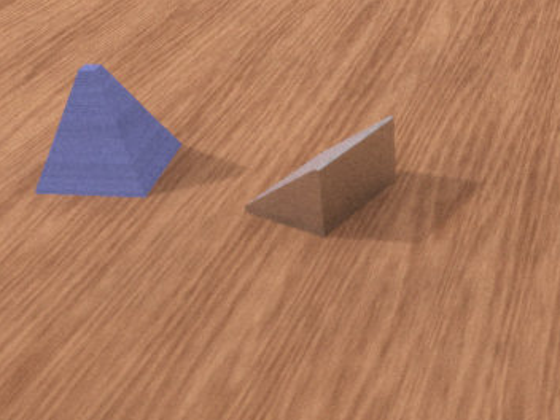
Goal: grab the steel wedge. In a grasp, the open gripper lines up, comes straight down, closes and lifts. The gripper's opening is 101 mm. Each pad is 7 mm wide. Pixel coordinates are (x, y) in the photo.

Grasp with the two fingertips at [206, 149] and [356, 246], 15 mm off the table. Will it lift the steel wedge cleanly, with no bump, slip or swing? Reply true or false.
false
